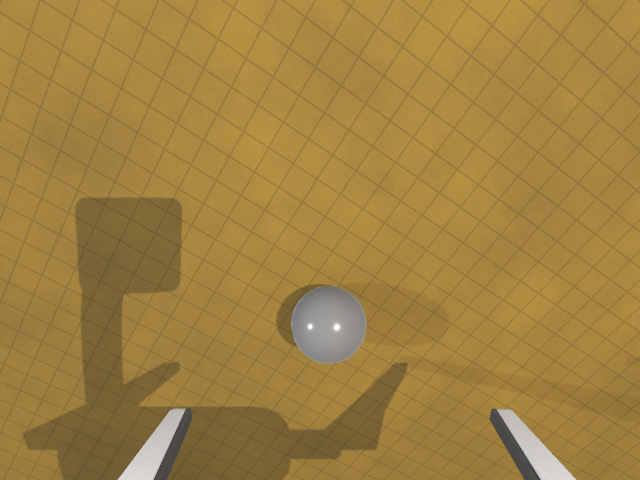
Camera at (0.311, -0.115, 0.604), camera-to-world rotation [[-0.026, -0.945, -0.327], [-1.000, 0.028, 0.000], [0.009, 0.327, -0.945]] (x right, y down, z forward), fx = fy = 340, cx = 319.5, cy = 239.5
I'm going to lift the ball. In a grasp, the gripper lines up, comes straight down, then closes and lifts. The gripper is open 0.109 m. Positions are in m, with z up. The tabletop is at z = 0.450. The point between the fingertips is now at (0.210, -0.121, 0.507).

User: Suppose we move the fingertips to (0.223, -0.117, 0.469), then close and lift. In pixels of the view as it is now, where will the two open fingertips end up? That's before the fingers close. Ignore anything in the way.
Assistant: (207, 324) and (444, 326)

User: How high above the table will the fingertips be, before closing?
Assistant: 0.019 m

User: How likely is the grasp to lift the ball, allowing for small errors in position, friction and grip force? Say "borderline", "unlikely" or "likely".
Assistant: likely

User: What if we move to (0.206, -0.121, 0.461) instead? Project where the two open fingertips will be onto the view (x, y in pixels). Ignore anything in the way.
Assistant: (225, 345) and (444, 346)

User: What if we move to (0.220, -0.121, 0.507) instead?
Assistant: (188, 392) and (493, 393)

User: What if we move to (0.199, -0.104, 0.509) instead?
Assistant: (149, 442) and (442, 442)

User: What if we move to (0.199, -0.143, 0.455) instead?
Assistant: (271, 347) and (479, 348)

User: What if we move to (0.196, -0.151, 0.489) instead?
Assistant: (282, 401) and (534, 402)
